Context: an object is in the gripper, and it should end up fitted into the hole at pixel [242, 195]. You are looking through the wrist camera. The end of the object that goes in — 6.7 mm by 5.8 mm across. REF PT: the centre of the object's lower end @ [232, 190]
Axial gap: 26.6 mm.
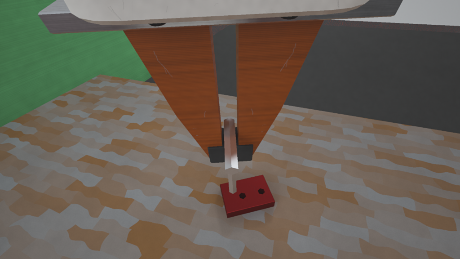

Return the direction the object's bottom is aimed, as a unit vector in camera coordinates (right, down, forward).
[0.03, 0.64, 0.76]
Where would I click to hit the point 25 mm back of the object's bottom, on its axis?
[232, 175]
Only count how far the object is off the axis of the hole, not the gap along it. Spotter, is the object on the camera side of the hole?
Yes
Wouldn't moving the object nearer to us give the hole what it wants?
No
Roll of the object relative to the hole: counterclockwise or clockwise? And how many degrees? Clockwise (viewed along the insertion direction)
Unclear from this view: somewhere between 40° clockwise and 2° clockwise. I'd look again from closer, or from another side.
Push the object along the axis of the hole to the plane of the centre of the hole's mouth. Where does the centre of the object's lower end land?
[233, 206]
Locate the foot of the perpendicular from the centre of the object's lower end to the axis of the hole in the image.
[242, 178]
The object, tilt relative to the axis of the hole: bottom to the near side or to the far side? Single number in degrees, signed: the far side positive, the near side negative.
9
